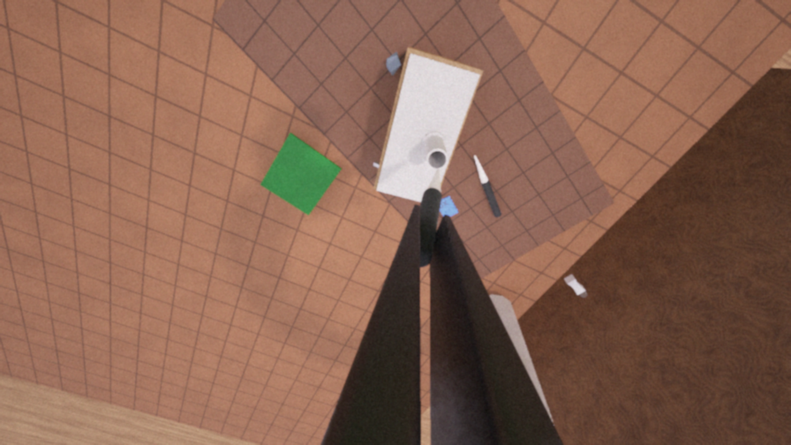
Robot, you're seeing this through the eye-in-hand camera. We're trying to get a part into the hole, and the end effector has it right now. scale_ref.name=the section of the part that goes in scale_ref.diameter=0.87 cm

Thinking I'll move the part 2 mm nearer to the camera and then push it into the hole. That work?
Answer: Not yet. That move goes the wrong way. Swing the part's rear end 8.3° to the right, pivoting on its tip. Move the part 2 mm further from the camera. Then guide it straight in.

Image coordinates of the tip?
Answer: (438, 170)

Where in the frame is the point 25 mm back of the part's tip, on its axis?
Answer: (434, 186)

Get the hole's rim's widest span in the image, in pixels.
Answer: 18

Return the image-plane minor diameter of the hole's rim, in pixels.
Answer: 17

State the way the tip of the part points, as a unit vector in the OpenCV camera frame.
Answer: [0.19, -0.51, 0.84]

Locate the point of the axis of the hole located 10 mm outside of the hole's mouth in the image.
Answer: (438, 164)

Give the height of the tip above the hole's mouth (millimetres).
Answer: 24

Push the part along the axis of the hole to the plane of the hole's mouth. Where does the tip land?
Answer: (436, 157)
